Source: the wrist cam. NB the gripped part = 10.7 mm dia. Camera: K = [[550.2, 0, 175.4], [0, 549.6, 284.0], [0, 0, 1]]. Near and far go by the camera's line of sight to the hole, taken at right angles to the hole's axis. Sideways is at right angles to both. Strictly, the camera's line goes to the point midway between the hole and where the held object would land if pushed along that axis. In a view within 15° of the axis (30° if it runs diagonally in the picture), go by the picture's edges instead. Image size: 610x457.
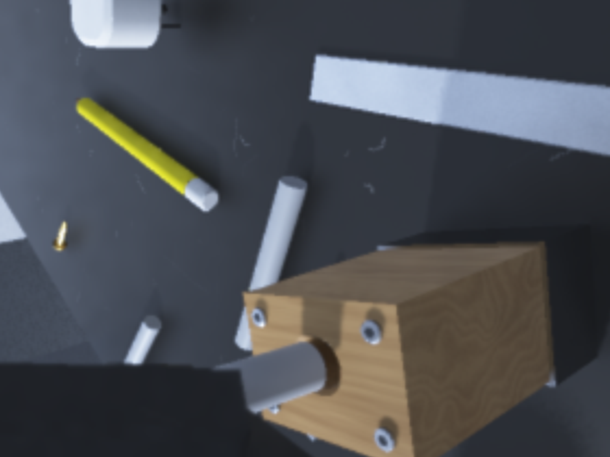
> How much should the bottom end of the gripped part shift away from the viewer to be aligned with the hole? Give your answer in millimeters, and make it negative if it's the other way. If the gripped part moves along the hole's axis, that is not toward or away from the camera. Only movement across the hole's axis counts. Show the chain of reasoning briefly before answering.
Tip at (308, 365), hole at (315, 365)
Gap along the axis ≈ 3.1 mm
Pushed straight in, it lands at (318, 361)
Its miss has a component of 3.8 px toward the viewer
Scale that way ≈ 3.11 px/mm
Offset = 3.8 / 3.11 = 1.2 mm
Answer: +1.2
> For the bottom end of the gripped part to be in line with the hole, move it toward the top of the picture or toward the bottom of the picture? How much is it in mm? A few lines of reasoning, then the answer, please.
Tip at (308, 365), hole at (315, 365)
Gap along the axis ≈ 3.1 mm
Pushed straight in, it lands at (318, 361)
Its miss has a component of 2.5 px toward the top of the picture
Scale that way ≈ 4.72 px/mm
Offset = 2.5 / 4.72 = 0.5 mm
Answer: Down, 0.5 mm
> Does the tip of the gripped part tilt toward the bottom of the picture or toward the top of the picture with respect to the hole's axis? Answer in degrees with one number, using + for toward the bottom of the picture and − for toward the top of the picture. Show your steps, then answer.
Tip at (308, 365)
10 mm back along its center line: (270, 378)
If it were straight, that would be at (274, 380)
The difference has a component of 3.8 px toward the top of the picture
At about 5.0 px/mm, that's 3.8 / 5.0 = 0.8 mm
Its rear end leans asin(0.8 / 10) = 5° that way, so its tip points toward the bottom of the picture
Answer: +5
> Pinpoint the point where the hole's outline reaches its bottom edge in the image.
(328, 390)
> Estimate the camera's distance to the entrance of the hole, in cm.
12.5 cm
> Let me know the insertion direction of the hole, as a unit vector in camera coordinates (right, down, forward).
[0.82, -0.23, 0.52]
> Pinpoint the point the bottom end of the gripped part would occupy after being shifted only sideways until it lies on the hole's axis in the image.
(306, 369)
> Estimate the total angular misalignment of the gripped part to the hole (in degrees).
6°
